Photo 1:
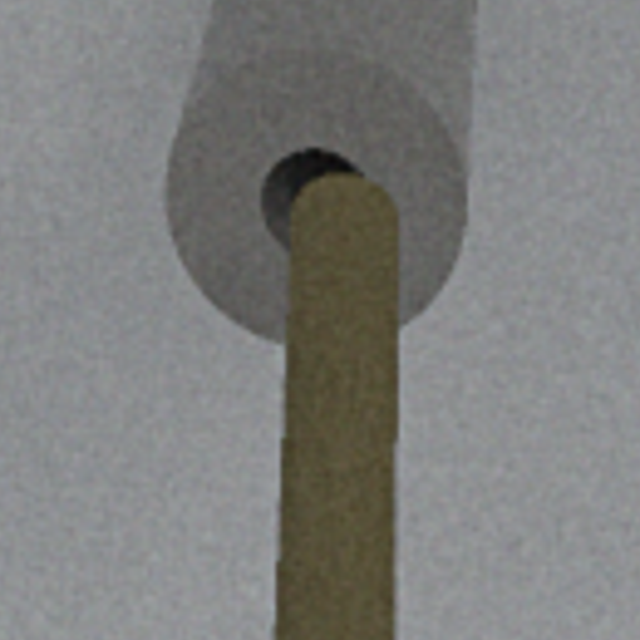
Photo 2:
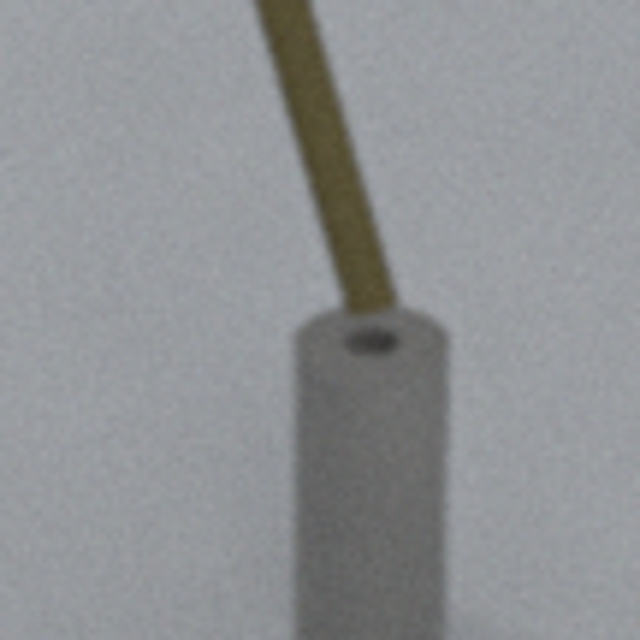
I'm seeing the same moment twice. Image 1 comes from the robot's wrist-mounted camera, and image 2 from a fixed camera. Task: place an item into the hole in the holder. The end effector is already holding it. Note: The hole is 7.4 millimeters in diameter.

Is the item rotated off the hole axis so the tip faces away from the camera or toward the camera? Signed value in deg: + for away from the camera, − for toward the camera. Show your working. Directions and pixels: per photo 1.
Tip at (345, 219)
30 mm back along its center line: (336, 566)
If it were straight, that would be at (316, 424)
The difference has a component of 148.3 px away from the camera
At about 16.31 px/mm, that's 148.3 / 16.31 = 9.1 mm
Its back end leans asin(9.1 / 30) = 18° that way, so its tip points toward the camera
Answer: -18

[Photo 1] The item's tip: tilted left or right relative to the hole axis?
left

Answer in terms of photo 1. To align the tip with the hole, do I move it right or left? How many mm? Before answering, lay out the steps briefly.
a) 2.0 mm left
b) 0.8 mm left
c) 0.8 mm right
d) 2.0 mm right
Tip at (345, 219), hole at (316, 204)
Gap along the axis ≈ 6.9 mm
Pushed straight in, it lands at (350, 179)
Its miss has a component of 30.1 px right
Scale that way ≈ 15.25 px/mm
Offset = 30.1 / 15.25 = 2.0 mm
Answer: a

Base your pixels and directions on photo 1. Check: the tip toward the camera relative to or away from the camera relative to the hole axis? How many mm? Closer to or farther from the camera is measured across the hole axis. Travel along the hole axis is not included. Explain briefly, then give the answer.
Photo 1: tip at (345, 219), hole at (316, 204)
Photo 2: tip at (372, 306), hole at (371, 342)
Let g be the gap along the axis, d the offset away from photo 1's camera, and s the offset to the right in photo 1
s ≈ 2.0 mm
In photo 1 it looks 0.5 mm out along the axis: 0.36 g + 0.93 d - 0.01 s = 0.5
In photo 2 it looks 4.5 mm out along the axis: 0.86 g + 0.36 d - 0.36 s = 4.5
Solving: g = 7.0 mm, d = -2.1 mm
Answer: toward, 2.1 mm
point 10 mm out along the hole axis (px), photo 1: (306, 263)
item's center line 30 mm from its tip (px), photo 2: (307, 87)
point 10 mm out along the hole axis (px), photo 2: (372, 273)
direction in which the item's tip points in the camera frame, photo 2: [0.26, 0.89, 0.39]
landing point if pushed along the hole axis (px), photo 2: (372, 353)
